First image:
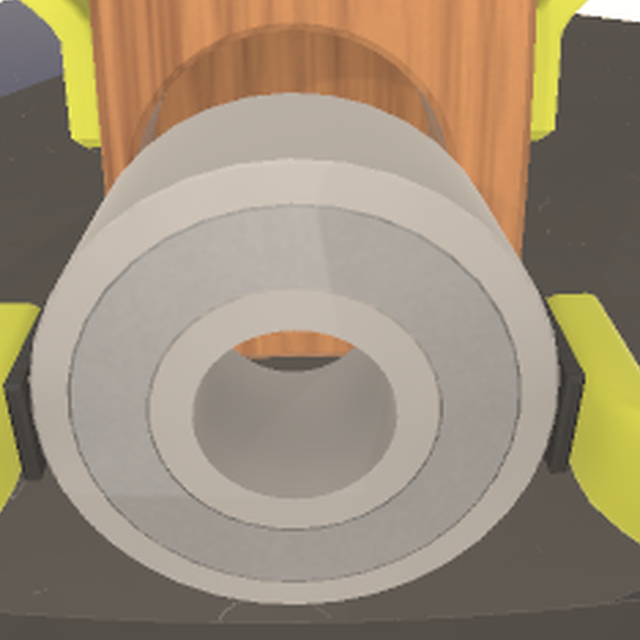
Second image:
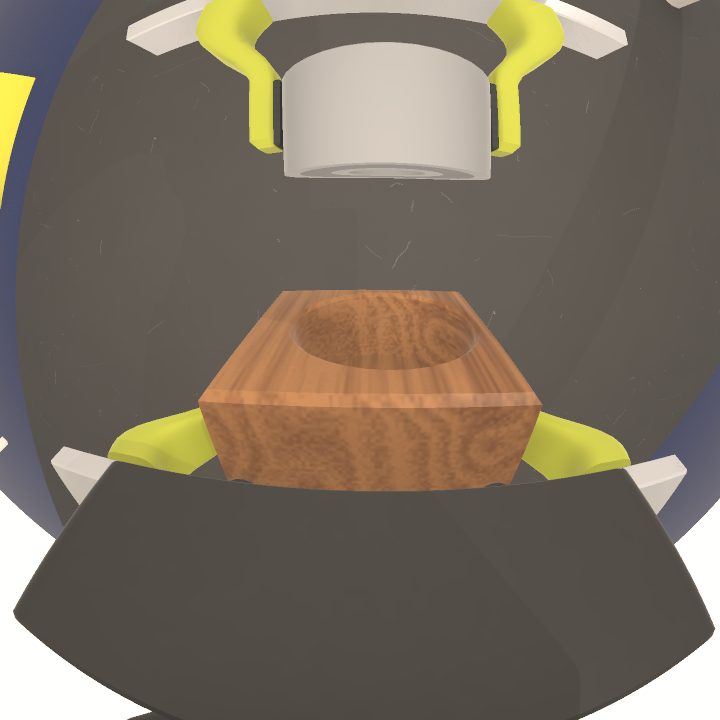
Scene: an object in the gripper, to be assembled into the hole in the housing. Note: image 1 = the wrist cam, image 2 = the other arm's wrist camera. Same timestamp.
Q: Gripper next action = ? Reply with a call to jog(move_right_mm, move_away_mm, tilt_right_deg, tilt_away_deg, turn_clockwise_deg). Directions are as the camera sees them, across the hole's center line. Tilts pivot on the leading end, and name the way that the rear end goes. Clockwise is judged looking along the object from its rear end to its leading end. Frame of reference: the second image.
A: jog(-0.3, -0.1, 0, 0, 0)
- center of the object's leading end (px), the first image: (293, 302)
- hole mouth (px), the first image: (293, 189)
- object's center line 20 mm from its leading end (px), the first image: (294, 405)
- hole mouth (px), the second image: (384, 320)
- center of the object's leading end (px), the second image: (387, 172)
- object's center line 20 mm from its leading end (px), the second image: (385, 91)
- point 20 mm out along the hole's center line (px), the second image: (386, 242)
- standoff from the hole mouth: 3.64 cm
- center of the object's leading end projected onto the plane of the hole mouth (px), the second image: (385, 320)
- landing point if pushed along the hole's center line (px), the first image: (291, 190)
